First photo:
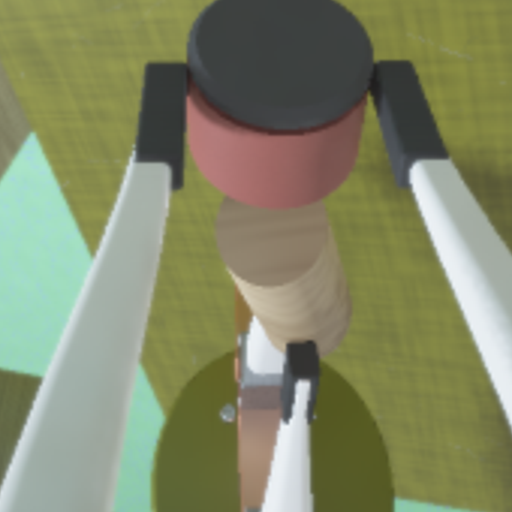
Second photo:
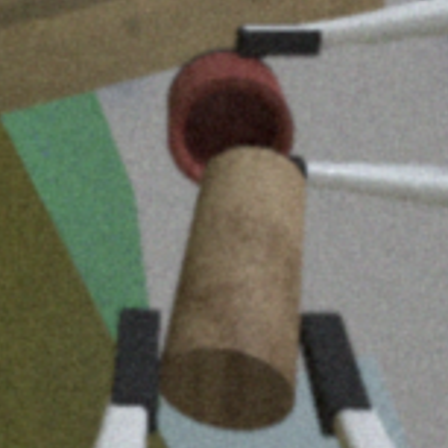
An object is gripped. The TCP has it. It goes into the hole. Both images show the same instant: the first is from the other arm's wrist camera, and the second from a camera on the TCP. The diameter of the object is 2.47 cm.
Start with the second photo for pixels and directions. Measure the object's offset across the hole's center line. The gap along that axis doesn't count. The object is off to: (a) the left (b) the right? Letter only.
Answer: b

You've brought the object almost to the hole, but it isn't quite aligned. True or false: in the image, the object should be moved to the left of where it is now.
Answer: True

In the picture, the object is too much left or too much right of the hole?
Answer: Too much right

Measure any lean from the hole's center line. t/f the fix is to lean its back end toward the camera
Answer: true

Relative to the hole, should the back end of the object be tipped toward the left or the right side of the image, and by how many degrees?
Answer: Toward the right side, 13 degrees

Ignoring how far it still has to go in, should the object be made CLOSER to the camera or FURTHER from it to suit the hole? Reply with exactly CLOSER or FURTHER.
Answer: CLOSER
